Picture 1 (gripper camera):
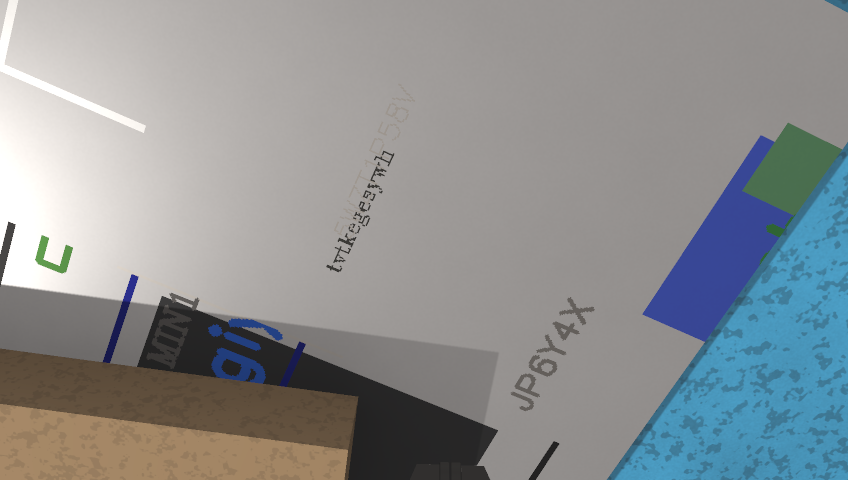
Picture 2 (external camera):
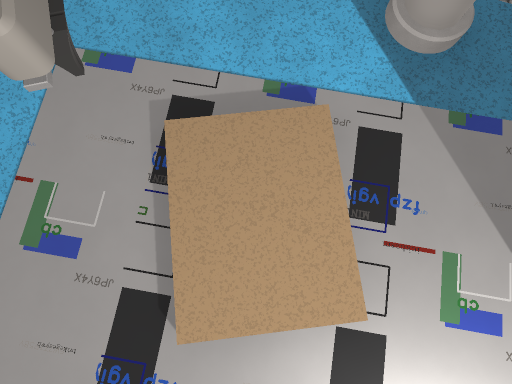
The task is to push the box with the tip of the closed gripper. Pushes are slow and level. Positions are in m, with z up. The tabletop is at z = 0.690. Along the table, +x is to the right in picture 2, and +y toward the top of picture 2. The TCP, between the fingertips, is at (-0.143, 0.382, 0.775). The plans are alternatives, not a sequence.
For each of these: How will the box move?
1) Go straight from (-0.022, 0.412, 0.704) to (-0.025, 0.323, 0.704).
It slides, and turns counterclockwise by about 10° (seen from above).
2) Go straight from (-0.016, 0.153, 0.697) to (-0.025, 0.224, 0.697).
It slides, and turns clockwise by about 5° (seen from above).
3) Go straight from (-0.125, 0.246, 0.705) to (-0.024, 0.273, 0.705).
It slides along with almost no turn.
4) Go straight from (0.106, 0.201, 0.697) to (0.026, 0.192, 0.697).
It slides, and turns clockwise by about 25° (seen from above).
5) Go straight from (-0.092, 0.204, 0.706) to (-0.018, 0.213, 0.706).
It slides, and turns counterclockwise by about 20° (seen from above).
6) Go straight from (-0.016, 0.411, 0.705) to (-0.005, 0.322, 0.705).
It slides along with almost no turn.
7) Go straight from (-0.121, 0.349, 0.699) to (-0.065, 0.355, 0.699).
It slides, and turns clockwise by about 10° (seen from above).
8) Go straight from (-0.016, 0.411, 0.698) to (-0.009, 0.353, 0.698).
It slides along with almost no turn.
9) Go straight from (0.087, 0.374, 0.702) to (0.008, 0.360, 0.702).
It slides, and turns counterclockwise by about 20° (seen from above).
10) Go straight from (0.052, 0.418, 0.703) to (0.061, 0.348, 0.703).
It slides, and turns clockwise by about 10° (seen from above).
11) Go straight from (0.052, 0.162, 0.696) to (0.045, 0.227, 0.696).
It slides, and turns counterclockwise by about 10° (seen from above).
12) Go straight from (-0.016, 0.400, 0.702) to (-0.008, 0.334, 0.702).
It slides along with almost no turn.
